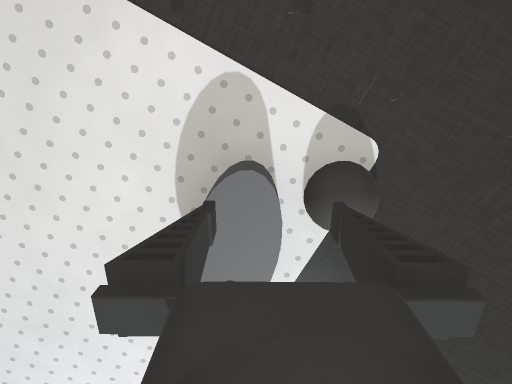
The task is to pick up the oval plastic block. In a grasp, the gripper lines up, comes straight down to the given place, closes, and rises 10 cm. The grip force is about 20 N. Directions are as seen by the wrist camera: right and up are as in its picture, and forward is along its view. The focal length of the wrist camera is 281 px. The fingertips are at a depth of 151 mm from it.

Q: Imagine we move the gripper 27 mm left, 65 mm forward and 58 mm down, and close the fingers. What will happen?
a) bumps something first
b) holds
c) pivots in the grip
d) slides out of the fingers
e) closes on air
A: b

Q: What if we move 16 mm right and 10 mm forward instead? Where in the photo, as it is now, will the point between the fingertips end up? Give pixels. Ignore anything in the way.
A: (300, 215)
